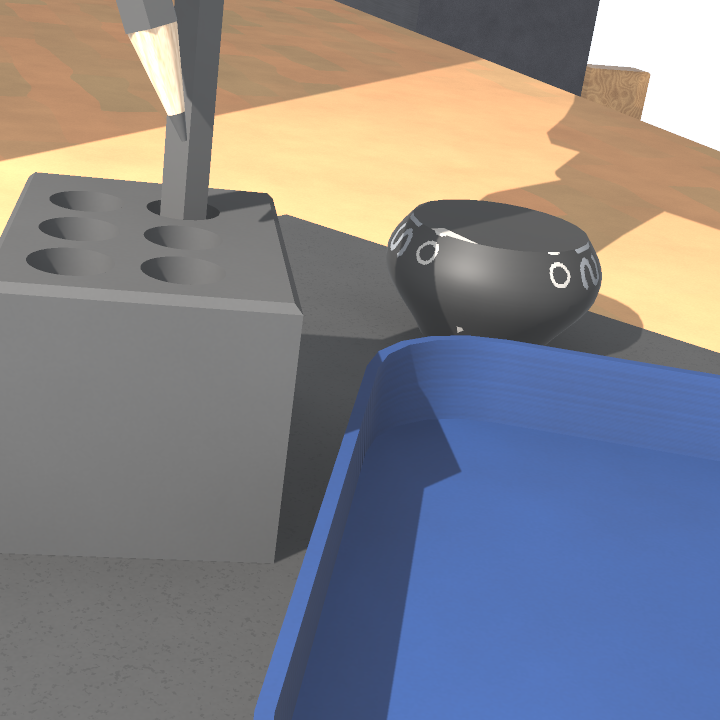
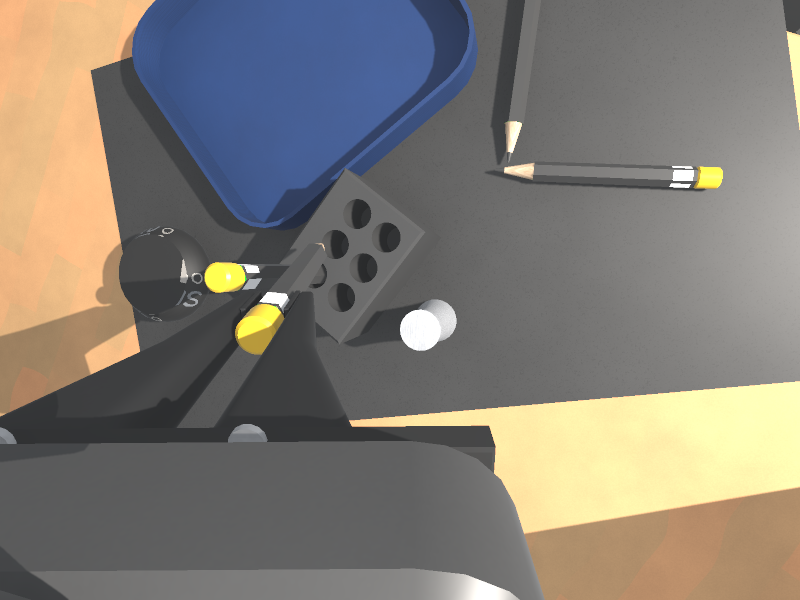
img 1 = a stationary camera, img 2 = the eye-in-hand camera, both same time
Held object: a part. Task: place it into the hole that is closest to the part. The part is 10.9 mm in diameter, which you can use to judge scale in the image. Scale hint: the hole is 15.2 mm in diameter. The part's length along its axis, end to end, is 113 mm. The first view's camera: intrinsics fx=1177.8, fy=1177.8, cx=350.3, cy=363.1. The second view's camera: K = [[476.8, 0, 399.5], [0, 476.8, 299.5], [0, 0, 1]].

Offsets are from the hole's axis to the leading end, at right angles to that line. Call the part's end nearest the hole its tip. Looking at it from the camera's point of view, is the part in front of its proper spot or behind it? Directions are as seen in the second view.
front

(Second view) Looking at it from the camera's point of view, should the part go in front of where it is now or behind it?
behind

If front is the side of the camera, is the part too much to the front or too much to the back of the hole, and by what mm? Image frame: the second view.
Too much to the front, 1.1 mm.

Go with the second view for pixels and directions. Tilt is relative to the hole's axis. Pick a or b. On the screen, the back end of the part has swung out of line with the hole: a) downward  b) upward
a

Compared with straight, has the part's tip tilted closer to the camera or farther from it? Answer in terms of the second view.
Farther from the camera.

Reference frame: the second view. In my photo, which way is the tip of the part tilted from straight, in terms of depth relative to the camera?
Away from the camera

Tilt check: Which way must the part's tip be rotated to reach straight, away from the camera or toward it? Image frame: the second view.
The tip must be rotated 16° toward the camera.
